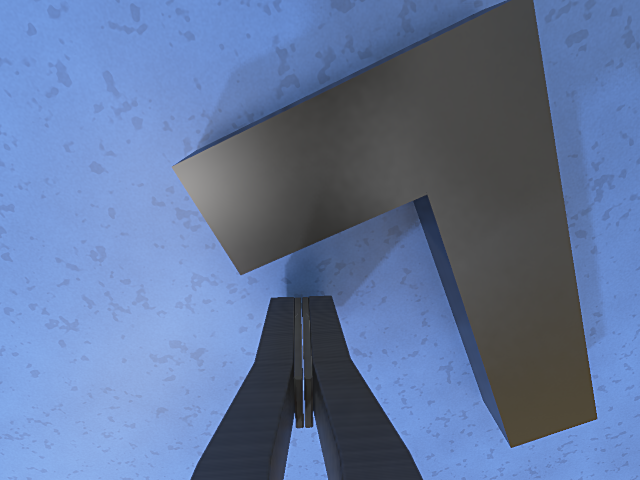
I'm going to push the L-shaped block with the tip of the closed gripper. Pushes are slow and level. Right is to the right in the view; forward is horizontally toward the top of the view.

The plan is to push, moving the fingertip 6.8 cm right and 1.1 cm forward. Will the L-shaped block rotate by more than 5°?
Yes.

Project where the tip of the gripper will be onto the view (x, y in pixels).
[525, 279]

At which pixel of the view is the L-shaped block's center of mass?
[451, 245]

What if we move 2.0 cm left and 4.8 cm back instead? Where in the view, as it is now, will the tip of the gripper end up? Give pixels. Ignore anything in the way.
[247, 431]

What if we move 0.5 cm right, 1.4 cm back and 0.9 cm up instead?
[321, 374]
